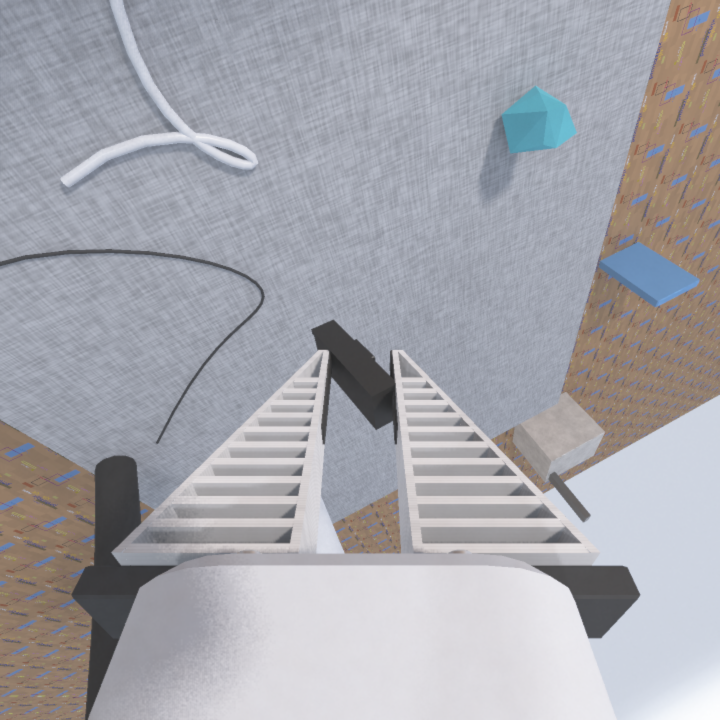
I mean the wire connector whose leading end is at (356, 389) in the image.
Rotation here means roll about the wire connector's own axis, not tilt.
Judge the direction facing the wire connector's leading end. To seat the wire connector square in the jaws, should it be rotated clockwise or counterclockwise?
counterclockwise

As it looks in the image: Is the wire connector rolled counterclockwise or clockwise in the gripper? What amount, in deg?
counterclockwise, 31°
